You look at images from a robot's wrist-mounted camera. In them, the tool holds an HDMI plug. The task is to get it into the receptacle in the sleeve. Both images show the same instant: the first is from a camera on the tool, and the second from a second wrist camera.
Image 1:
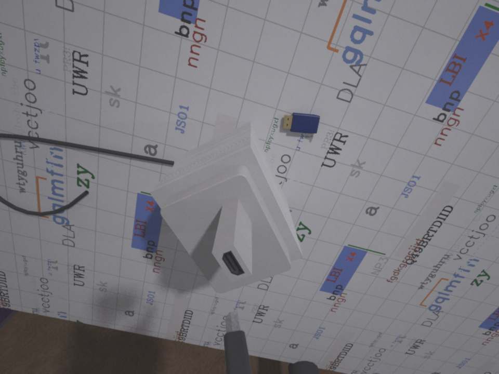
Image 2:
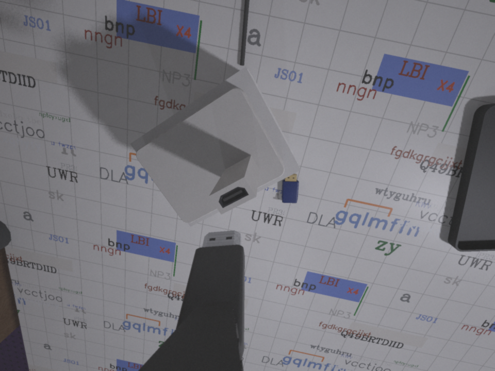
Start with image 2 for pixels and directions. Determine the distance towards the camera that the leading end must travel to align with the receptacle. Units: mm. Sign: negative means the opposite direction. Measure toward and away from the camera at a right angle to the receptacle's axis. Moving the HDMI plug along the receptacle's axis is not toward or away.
1.7
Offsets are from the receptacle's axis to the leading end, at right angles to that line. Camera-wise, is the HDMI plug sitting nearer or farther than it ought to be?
farther
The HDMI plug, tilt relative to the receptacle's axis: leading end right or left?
Left
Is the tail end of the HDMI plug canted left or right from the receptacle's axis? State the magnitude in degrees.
Right, 8°
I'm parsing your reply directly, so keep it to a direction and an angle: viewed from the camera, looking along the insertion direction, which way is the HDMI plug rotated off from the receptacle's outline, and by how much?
clockwise 25°
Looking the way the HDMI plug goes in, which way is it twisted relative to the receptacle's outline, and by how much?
Clockwise, 25°
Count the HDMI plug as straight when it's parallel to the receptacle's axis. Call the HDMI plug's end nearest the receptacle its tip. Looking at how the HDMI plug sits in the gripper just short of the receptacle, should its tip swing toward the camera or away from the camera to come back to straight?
Its tip should swing 8° away from the camera.
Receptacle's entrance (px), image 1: (232, 264)
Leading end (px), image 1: (231, 325)
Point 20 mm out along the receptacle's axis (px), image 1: (229, 296)
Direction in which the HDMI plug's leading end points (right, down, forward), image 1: [-0.18, -0.34, 0.92]
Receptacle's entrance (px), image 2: (232, 196)
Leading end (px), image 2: (222, 235)
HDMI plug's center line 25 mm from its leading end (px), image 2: (215, 293)
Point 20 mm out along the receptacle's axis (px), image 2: (225, 213)
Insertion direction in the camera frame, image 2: [0.08, -0.34, 0.94]
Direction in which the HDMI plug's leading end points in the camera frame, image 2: [0.00, -0.50, 0.86]
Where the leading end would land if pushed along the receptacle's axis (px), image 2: (234, 200)
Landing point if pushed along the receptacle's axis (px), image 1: (236, 262)
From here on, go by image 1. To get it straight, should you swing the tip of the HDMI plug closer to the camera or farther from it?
closer
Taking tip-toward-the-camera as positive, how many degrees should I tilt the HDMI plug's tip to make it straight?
5 degrees
